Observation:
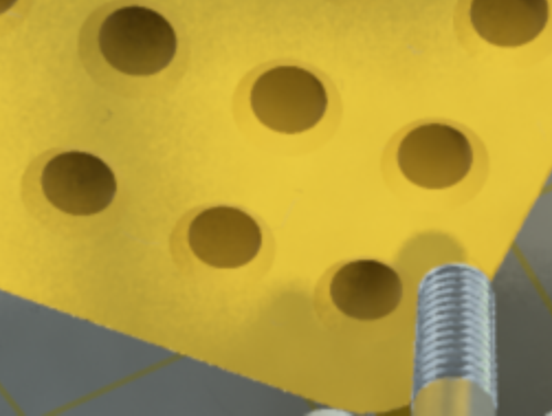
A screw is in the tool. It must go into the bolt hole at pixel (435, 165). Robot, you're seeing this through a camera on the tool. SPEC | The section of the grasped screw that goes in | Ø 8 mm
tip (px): [455, 291]
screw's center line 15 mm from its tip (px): [454, 392]
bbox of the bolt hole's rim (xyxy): [396, 131, 473, 198]
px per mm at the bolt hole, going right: 9.0
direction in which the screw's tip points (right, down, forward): [0.03, -0.36, 0.93]
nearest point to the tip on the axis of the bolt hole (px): [435, 231]
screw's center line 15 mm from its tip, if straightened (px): [458, 391]
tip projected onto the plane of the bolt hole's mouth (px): [453, 222]
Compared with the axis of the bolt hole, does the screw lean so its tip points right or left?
right
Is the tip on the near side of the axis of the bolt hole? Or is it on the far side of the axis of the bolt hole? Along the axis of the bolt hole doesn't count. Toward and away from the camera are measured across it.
far side
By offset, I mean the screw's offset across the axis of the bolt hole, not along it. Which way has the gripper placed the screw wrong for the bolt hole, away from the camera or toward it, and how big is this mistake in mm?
Away from the camera, 7 mm.
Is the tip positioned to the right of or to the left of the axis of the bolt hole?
right
